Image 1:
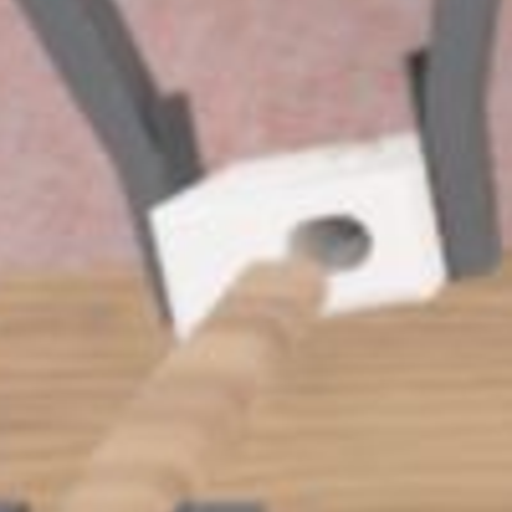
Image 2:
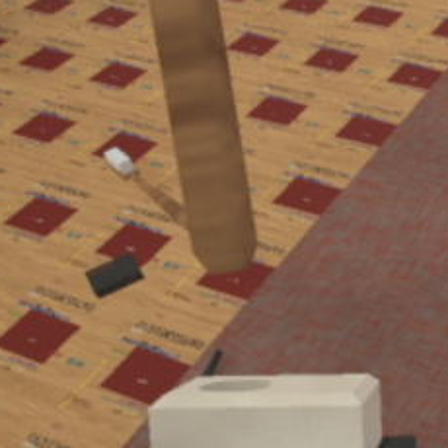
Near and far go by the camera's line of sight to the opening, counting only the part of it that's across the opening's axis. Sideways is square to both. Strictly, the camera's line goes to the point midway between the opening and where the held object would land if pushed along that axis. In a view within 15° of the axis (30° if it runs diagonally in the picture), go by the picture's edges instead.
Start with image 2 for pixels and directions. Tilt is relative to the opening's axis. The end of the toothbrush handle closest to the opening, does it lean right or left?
It leans right.
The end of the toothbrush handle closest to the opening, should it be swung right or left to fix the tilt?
It should be swung left.
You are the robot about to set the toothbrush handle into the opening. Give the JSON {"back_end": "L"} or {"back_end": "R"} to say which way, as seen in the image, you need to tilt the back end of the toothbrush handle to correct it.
{"back_end": "R"}
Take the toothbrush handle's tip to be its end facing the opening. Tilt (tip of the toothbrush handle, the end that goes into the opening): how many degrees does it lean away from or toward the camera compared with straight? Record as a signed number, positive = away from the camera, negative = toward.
-3°
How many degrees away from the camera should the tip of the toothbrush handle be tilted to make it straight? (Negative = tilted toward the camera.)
3°
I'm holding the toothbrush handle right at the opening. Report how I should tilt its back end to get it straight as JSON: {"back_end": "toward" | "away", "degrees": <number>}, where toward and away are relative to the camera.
{"back_end": "toward", "degrees": 3}
